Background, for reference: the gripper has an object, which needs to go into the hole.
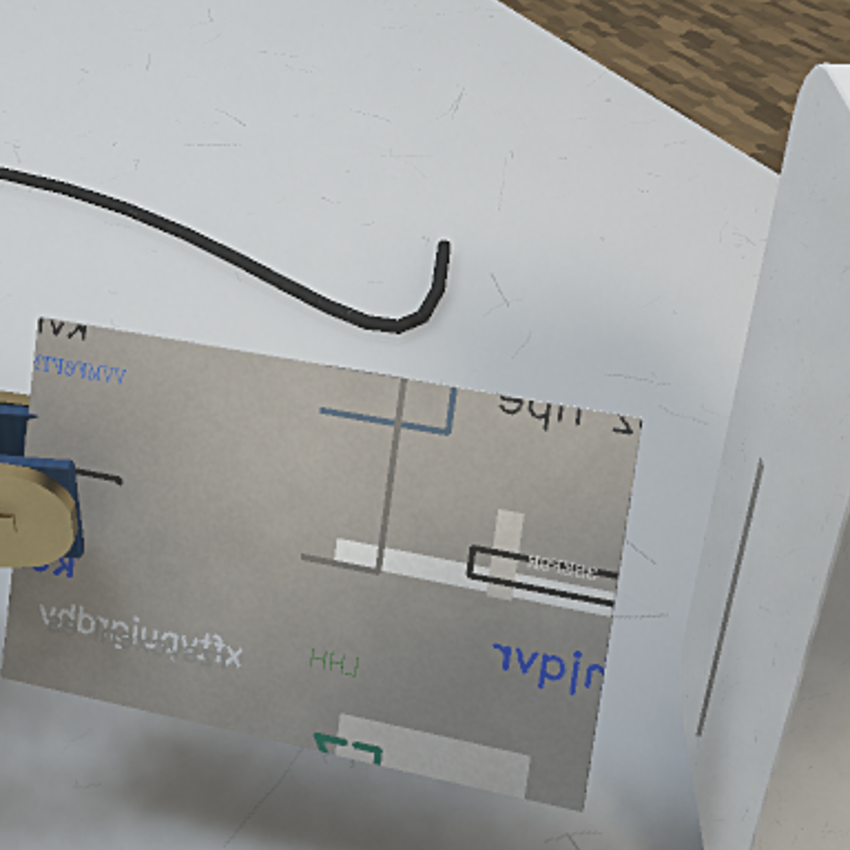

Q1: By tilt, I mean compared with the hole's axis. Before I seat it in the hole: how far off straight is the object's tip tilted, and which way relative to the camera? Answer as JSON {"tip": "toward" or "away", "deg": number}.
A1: {"tip": "toward", "deg": 8}
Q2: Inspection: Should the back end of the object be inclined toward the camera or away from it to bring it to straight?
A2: The back end should be inclined 8° toward the camera.
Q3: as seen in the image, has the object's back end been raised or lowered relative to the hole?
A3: it's been raised.
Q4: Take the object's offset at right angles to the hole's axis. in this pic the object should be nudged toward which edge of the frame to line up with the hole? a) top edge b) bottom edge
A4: a
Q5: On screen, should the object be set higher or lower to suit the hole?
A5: higher
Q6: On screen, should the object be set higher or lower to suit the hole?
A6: higher
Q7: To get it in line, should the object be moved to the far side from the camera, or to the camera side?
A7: To the far side from the camera, 10 mm.
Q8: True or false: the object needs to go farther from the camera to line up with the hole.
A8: True
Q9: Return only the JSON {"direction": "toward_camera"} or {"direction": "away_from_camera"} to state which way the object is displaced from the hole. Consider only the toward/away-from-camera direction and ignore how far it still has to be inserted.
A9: {"direction": "toward_camera"}
